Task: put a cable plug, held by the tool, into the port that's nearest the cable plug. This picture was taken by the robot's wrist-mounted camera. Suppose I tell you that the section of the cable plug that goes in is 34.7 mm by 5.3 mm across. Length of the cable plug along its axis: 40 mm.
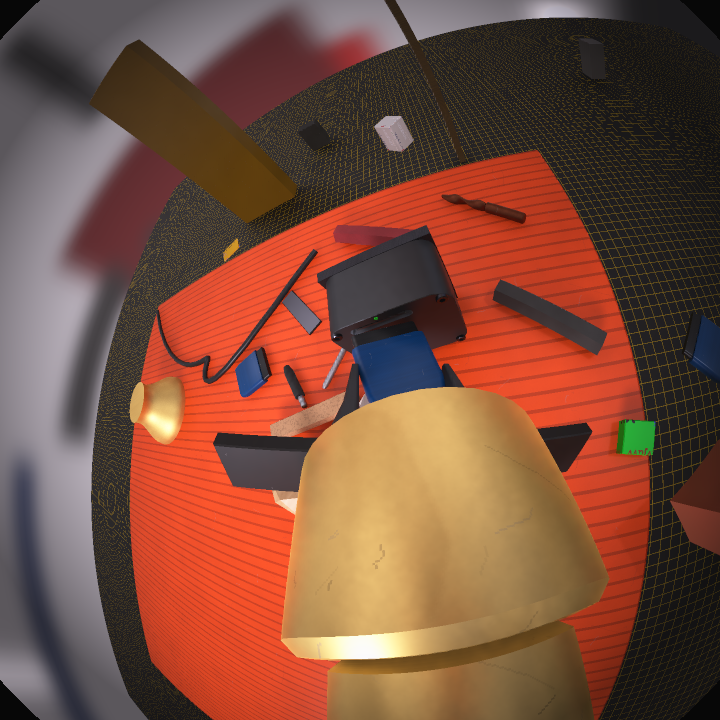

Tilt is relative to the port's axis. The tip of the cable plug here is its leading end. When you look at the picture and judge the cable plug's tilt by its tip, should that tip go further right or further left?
The tip should go further right.
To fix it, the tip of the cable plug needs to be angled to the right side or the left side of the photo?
It needs to be angled to the right side.
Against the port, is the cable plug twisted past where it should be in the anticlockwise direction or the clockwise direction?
clockwise
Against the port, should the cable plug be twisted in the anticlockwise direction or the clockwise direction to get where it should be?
anticlockwise
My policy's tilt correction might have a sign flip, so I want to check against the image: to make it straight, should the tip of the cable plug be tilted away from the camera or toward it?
The tip should be tilted toward the camera.
